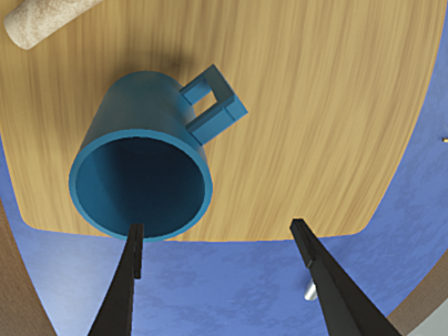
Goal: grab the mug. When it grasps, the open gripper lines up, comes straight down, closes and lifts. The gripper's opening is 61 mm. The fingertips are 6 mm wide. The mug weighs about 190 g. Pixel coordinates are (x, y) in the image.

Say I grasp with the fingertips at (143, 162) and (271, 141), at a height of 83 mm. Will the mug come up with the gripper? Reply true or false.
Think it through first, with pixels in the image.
Way in: clear.
The fingers overlap it by 7 mm from their tips.
Width at the pads: 5 mm
Once gripped, the pads press on it head-on.
Weight: about 190 g
Center of mass: (152, 136), 27 mm horizontally from the middle of where it's gripped
The pads can hold that.
Answer: true
